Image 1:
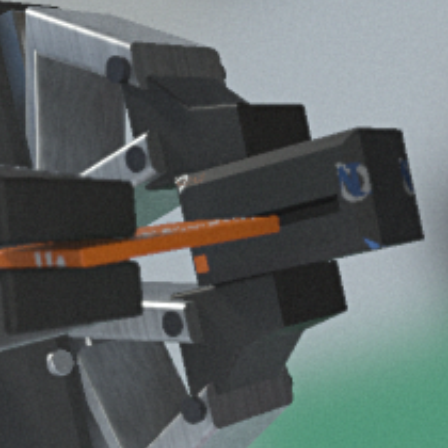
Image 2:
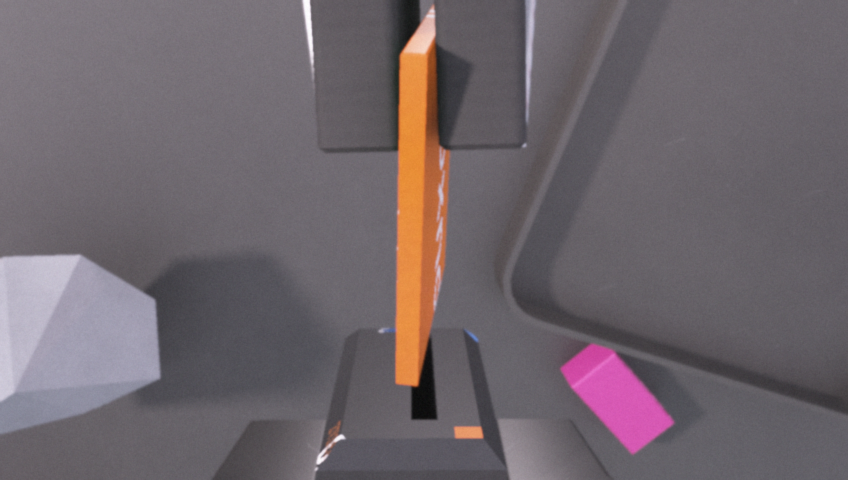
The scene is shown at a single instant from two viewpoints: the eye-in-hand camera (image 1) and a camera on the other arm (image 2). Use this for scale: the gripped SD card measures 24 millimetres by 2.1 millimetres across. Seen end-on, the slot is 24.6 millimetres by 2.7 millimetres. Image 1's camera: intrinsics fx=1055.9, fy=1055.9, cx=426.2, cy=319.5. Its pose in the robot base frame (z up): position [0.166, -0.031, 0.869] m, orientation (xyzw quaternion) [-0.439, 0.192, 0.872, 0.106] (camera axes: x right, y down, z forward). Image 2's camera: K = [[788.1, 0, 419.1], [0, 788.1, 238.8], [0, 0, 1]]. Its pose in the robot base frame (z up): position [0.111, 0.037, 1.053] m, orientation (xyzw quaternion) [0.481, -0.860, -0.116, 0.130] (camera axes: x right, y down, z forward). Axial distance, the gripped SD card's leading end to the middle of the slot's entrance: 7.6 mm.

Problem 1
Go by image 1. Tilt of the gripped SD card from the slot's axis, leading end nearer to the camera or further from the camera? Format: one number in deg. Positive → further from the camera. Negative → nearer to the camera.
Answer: -13
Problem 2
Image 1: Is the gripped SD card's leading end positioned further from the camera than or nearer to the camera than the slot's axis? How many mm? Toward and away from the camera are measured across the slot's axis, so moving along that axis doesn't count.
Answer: 3.3 mm further
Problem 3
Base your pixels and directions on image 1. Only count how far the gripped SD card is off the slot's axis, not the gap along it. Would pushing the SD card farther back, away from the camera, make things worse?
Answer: Yes
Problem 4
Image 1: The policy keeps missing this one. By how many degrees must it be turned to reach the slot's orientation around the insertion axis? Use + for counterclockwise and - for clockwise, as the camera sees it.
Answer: 8°
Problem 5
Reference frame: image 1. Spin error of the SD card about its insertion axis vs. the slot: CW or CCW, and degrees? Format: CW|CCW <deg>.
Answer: CW 8
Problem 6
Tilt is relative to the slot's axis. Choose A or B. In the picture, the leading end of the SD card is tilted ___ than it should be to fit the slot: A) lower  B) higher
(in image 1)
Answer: B
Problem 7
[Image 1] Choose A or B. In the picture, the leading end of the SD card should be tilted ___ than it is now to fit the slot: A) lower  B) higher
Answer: A
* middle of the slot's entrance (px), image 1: (271,219)
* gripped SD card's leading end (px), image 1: (224,226)
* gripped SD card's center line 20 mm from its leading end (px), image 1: (109,245)
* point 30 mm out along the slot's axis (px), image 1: (138,232)
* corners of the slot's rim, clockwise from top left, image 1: (206,226), (337,193), (340,211), (210,243)
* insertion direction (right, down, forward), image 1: [0.44, -0.14, 0.89]
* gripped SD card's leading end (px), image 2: (423,319)
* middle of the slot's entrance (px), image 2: (422,371)
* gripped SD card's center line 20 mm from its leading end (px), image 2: (428,146)
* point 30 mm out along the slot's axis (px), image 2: (423,109)
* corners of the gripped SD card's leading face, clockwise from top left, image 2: (427,265), (444,267), (417,387), (395,385)
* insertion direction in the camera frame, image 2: [0.00, 0.97, 0.23]
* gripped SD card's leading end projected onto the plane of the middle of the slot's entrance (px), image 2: (422,383)
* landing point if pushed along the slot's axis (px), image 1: (254,223)
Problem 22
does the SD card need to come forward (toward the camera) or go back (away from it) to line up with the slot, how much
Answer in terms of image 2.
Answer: back, 3.4 mm
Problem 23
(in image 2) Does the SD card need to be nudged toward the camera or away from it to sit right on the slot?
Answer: Away from it
